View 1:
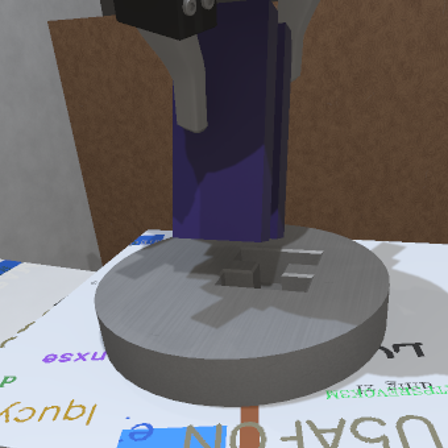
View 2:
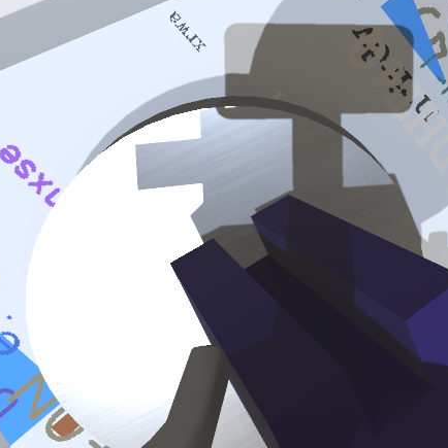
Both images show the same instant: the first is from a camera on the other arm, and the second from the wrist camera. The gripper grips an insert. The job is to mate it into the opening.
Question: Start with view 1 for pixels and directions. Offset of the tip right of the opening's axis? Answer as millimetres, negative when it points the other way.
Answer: -15.7
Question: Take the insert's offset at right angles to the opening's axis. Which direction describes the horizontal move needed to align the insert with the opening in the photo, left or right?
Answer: Right
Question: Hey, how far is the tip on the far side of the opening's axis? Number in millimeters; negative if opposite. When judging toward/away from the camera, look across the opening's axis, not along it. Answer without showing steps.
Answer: 6.1
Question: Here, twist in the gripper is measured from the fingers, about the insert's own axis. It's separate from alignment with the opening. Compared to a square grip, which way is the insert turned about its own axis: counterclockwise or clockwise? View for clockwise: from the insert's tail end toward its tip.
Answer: Counterclockwise
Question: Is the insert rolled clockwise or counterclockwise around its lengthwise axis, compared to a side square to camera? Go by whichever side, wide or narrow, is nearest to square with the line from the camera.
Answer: Clockwise
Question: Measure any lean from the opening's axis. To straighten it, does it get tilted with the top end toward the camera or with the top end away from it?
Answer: Top toward
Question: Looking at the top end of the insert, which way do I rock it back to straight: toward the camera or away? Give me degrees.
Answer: Toward the camera, 18°
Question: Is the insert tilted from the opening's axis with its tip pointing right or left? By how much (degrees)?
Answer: Left, 6°
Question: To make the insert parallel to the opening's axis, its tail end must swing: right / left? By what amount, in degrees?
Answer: Left, 6°
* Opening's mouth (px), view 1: (269, 267)
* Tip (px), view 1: (231, 237)
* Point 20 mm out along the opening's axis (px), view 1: (267, 222)
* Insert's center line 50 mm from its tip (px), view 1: (234, 114)
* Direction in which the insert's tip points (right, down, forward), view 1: [-0.03, 0.98, 0.19]
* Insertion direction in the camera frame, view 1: [0.06, 0.87, 0.49]
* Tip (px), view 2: (258, 282)
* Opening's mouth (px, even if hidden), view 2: (278, 310)
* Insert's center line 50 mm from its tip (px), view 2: (328, 352)
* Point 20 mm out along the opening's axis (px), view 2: (280, 347)
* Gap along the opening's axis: 12.2 mm
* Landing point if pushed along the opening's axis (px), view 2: (258, 264)
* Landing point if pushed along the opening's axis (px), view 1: (233, 263)
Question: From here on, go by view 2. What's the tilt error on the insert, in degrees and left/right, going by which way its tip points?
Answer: 17° left
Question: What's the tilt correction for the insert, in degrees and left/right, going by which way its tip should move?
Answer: 17° right
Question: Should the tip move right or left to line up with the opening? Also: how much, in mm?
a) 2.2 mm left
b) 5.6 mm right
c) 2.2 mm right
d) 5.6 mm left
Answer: b
